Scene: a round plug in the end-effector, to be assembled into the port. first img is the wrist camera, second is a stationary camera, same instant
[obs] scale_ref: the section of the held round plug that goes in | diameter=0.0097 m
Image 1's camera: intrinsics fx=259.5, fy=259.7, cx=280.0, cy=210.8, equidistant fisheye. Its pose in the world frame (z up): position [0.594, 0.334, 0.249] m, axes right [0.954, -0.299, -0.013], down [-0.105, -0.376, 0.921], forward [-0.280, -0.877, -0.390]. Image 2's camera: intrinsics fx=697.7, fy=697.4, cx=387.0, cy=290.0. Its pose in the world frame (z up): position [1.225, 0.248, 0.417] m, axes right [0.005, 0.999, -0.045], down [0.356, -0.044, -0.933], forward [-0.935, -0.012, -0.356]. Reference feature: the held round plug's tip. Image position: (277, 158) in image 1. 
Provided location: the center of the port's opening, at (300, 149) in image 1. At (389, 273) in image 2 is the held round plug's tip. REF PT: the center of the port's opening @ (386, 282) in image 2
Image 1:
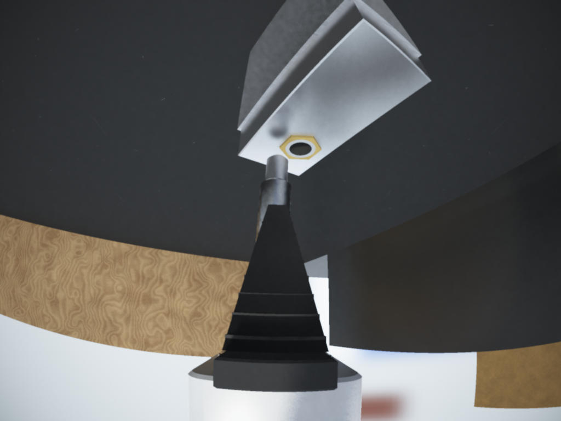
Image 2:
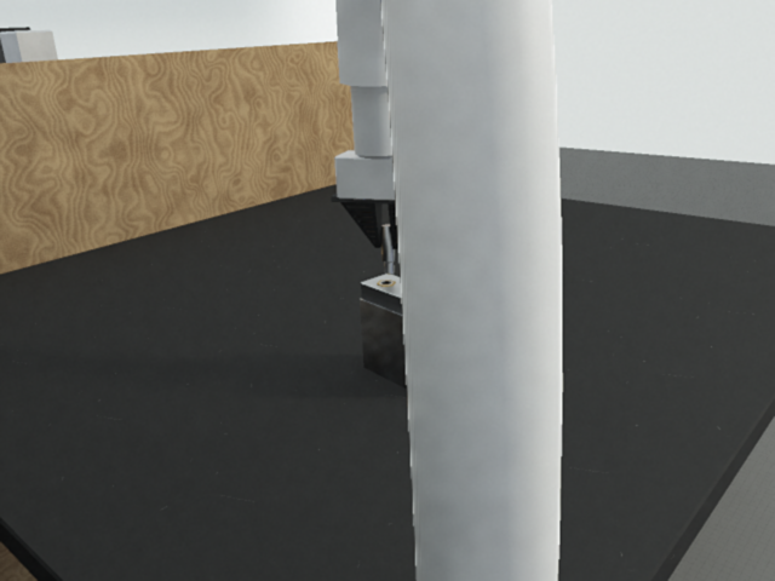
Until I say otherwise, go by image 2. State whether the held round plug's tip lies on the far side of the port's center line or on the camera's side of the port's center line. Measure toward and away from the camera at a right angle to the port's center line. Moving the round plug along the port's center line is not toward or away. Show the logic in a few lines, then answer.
Image 2: tip at (389, 273), port at (386, 282)
Image 1: tip at (277, 158), port at (300, 149)
Let g be the gap along the axis, d the offset away from image 2's camera, and s the offset to the right in image 2
s ≈ 3.7 mm
In image 2 it looks 8.9 mm out along the axis: 0.94 g + 0.35 d = 8.9
In image 1 it looks -10.4 mm across the axis (right is positive): -0.97 d - 0.23 s = -10.4
Solving: g = 5.8 mm, d = 9.8 mm
Answer: Far side
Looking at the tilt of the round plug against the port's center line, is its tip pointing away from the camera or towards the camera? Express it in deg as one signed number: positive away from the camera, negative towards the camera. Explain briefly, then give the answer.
If it were straight, the round plug would be seen about 71° from end-on
It's seen about 73° from end-on
Its tail end leans 73 - 71 = 2° away from the camera, so its tip points towards the camera
Answer: -2
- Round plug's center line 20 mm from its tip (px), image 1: (275, 199)
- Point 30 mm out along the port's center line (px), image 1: (302, 208)
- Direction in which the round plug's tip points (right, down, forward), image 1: [0.05, -0.93, 0.36]
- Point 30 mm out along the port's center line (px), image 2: (384, 254)
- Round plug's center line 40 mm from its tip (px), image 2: (387, 235)
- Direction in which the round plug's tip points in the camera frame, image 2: [0.06, 0.95, 0.31]
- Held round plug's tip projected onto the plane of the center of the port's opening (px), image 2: (389, 279)
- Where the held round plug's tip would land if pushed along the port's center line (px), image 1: (277, 148)
